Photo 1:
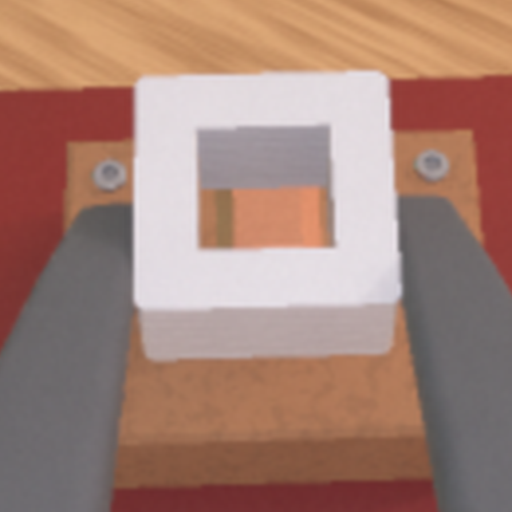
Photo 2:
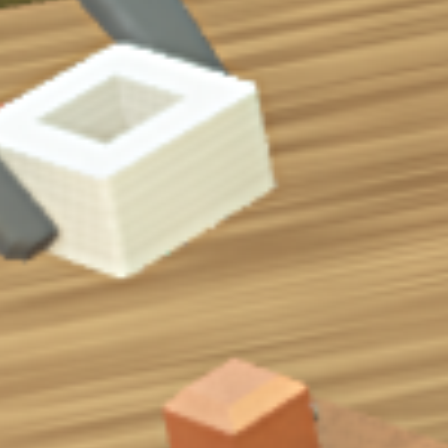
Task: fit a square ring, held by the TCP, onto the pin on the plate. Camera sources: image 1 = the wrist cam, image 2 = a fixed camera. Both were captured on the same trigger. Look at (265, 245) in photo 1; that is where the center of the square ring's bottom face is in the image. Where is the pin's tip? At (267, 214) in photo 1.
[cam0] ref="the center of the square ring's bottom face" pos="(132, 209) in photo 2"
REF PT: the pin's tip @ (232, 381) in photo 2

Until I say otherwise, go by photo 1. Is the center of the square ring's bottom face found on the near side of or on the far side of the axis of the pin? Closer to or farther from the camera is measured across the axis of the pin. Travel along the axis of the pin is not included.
near side
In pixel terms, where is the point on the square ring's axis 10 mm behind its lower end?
(264, 198)
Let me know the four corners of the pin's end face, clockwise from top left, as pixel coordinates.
(233, 185), (300, 183), (302, 244), (234, 246)
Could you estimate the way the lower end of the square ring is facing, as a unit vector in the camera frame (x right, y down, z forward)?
[0.00, 0.40, 0.92]
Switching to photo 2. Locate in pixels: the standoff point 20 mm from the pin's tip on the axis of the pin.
(201, 220)
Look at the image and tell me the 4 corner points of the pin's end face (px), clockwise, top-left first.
(184, 388), (233, 358), (279, 374), (230, 405)
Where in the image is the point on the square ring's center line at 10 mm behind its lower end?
(115, 128)
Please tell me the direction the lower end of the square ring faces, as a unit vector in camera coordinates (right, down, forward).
[0.11, 0.90, 0.41]
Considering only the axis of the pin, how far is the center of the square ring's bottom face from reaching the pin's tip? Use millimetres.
18.1 mm
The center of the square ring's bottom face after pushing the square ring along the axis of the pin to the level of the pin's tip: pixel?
(161, 353)
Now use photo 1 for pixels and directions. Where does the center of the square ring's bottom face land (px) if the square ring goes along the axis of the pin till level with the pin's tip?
(267, 316)
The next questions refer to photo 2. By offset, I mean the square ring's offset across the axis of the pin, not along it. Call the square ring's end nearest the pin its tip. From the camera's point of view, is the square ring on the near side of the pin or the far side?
The far side.
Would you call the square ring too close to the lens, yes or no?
No
